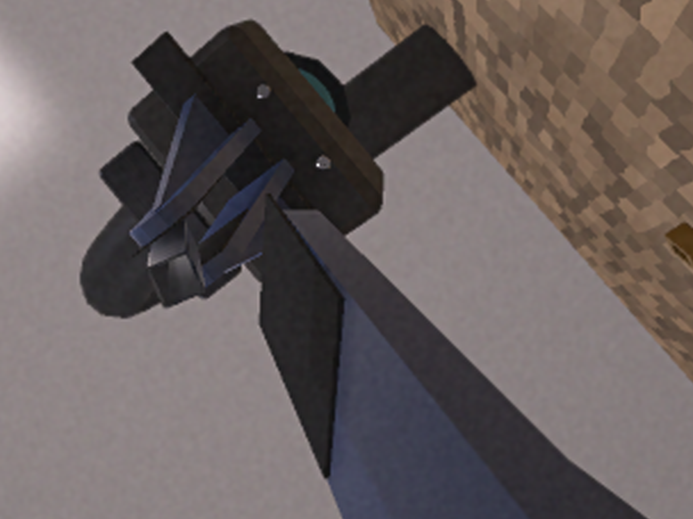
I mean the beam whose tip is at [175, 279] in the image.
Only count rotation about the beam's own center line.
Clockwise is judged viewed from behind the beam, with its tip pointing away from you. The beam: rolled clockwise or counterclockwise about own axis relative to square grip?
Counterclockwise
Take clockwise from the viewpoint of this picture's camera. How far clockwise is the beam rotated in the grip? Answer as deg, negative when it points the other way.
15
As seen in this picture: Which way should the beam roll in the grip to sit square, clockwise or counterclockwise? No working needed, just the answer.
Counterclockwise
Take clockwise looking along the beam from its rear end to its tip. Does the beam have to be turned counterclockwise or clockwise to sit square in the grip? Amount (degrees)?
Clockwise, 15°
